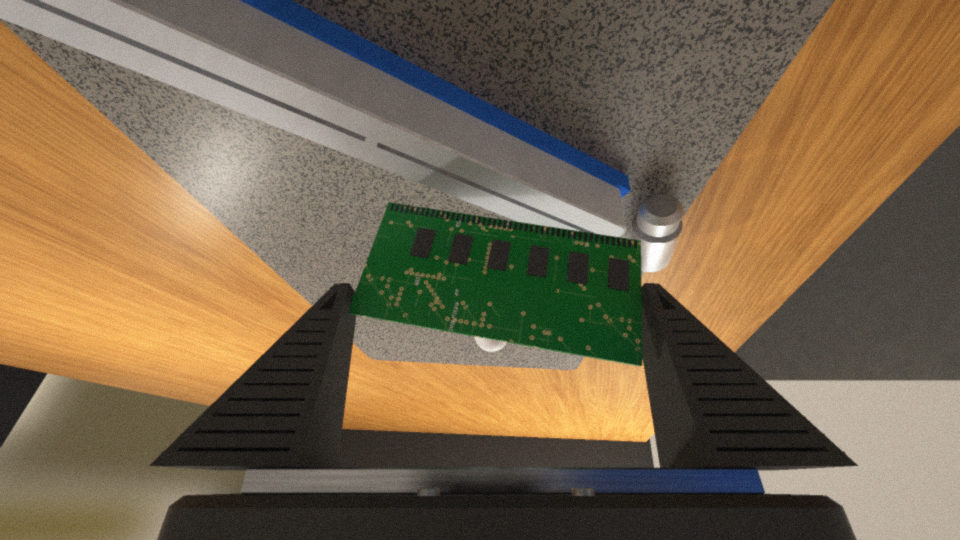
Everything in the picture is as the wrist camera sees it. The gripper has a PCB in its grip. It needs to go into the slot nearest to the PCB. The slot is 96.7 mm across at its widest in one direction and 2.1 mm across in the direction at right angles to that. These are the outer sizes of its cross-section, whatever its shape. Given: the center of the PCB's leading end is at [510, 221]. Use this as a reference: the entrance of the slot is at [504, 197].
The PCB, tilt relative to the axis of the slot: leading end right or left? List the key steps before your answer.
Leading end at [510, 221]
30 mm back along its center line: [497, 293]
If it were straight, that would be at [508, 292]
The difference has a component of 10.8 px left
At about 2.93 px/mm, that's 10.8 / 2.93 = 3.7 mm
Its back end leans asin(3.7 / 30) = 7° that way, so its leading end points right
Answer: right
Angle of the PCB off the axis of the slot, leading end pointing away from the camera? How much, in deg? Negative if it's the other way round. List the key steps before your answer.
If it were straight, the PCB would be seen about 53° from end-on
It's seen about 55° from end-on
Its back end leans 55 - 53 = 2° away from the camera, so its leading end points towards the camera
Answer: -2
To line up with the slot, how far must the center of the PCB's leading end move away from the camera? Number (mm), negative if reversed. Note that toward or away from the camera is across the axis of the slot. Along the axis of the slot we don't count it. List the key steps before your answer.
Leading end at [510, 221], slot at [504, 197]
Gap along the axis ≈ 6.9 mm
Pushed straight in, it lands at [511, 207]
Its miss has a component of 9.7 px away from the camera
Scale that way ≈ 1.7 px/mm
Offset = 9.7 / 1.7 = 5.7 mm
Answer: -5.7
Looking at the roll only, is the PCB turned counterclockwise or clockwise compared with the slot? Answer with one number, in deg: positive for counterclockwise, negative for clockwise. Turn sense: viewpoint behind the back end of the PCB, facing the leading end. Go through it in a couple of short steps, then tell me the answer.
Across its leading end, its midline runs from [395, 203] to [633, 240]
Matched to the slot, that would run from [397, 167] to [601, 265]
So it's rolled about 28° counterclockwise
Answer: 28
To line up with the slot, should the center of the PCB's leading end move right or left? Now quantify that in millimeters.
2.8 mm left
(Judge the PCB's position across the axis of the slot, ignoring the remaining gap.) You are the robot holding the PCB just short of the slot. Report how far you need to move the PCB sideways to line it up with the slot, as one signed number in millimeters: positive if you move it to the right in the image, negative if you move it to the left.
-2.8 mm
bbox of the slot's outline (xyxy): [382, 144, 599, 237]
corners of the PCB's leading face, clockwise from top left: [394, 202], [634, 239], [632, 241], [395, 205]
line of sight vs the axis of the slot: 50°
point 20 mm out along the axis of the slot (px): [502, 241]
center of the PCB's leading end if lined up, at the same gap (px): [503, 211]
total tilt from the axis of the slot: 7°
